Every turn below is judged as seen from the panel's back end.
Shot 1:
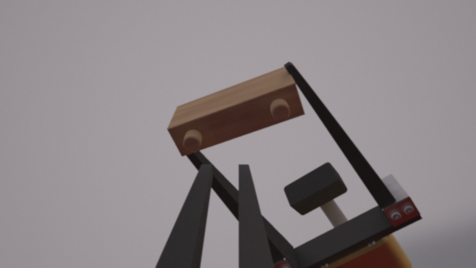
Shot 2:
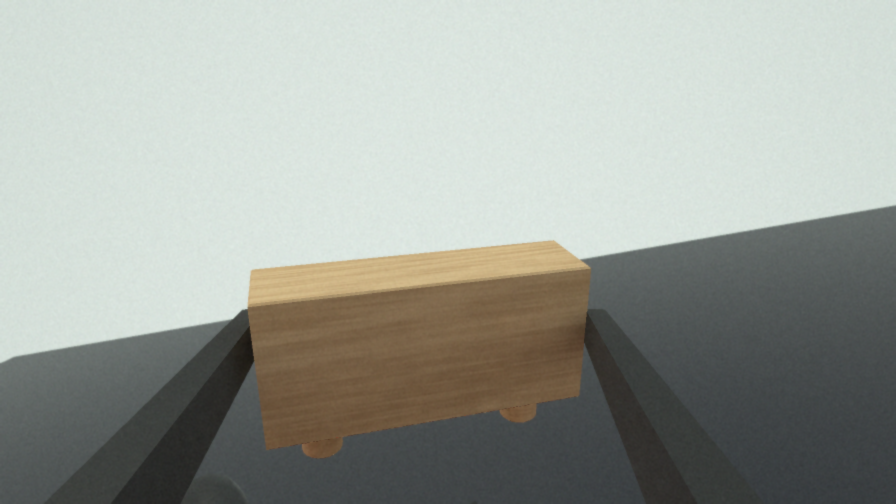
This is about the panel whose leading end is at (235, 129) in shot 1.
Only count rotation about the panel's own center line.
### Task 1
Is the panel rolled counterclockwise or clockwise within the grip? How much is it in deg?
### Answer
Counterclockwise, 16°
